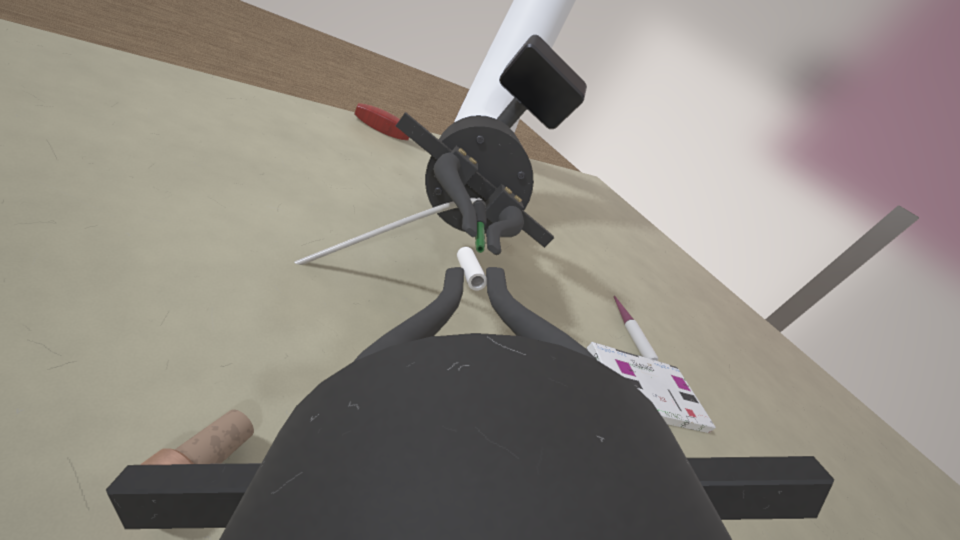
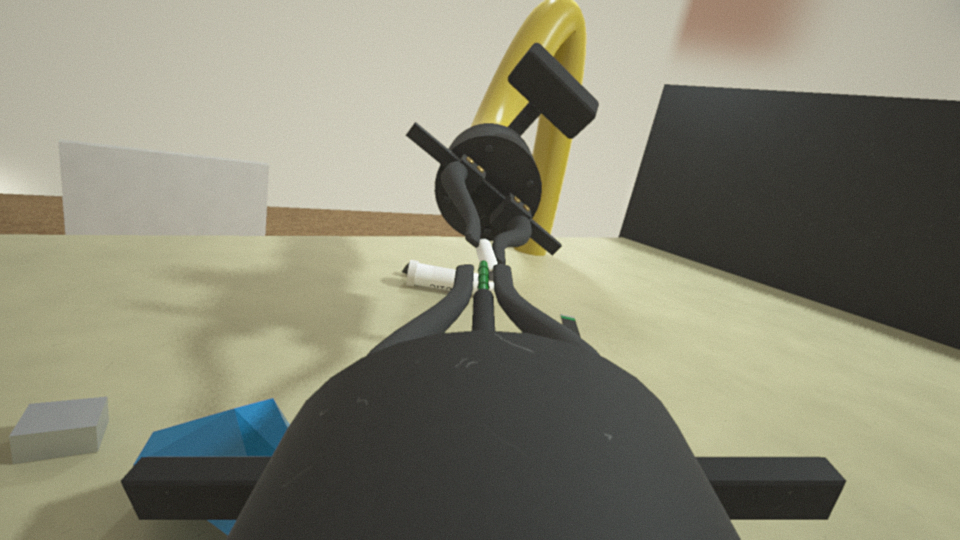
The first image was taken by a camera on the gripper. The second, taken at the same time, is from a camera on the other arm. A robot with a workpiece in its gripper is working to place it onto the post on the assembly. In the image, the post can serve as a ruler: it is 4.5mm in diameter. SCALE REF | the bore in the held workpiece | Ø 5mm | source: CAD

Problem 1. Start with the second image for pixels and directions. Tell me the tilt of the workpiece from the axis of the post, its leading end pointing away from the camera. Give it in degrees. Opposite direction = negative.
7

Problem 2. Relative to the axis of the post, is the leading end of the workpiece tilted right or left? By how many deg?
Right, 9°

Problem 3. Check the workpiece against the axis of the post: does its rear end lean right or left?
Left

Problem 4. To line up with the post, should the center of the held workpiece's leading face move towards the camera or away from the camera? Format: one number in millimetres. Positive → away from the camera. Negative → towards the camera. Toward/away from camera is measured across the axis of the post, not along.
-5.7

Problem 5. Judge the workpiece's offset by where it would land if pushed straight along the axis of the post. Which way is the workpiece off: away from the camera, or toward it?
away

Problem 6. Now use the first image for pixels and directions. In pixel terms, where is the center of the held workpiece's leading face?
[465, 254]

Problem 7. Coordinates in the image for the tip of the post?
[480, 248]

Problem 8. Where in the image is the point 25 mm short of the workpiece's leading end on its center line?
[477, 281]

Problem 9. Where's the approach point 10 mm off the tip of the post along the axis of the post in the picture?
[480, 258]

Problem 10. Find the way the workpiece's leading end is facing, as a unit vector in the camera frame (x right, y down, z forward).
[-0.21, -0.43, 0.88]

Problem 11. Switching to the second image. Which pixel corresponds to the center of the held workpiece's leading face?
[492, 275]

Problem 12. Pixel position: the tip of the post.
[483, 264]

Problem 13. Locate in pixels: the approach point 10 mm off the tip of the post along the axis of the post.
[483, 254]

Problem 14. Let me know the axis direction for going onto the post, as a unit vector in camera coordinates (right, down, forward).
[0.00, 0.41, -0.91]

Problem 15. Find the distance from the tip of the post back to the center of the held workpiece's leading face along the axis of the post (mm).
1.2 mm

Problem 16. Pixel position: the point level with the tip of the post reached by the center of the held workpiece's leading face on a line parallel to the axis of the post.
[492, 277]

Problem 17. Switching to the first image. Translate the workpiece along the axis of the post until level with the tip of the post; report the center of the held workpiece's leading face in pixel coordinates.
[465, 253]
